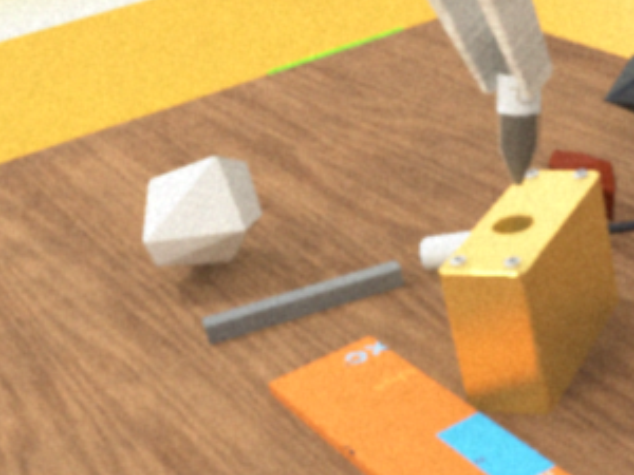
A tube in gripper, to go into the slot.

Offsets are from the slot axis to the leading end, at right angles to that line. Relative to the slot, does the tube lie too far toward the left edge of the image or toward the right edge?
It lies too far toward the right edge.

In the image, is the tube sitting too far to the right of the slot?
Yes

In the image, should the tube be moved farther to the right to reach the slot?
No

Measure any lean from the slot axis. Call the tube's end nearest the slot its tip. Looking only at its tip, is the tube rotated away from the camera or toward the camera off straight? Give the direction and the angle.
Toward the camera, 9°

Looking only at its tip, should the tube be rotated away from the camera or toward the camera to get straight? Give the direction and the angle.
Away from the camera, 9°

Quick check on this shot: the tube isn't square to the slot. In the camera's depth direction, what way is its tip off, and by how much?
Toward the camera, 9°

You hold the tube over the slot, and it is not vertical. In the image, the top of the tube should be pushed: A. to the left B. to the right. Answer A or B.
A
